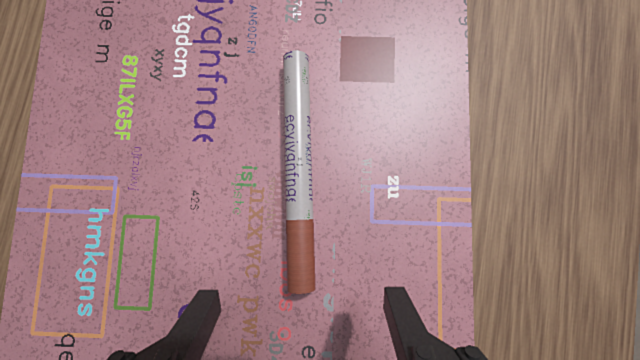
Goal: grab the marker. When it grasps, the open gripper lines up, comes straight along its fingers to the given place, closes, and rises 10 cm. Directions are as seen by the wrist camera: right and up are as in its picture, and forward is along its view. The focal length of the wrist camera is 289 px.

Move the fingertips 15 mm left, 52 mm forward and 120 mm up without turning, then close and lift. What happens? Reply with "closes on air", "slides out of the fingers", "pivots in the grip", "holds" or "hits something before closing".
holds
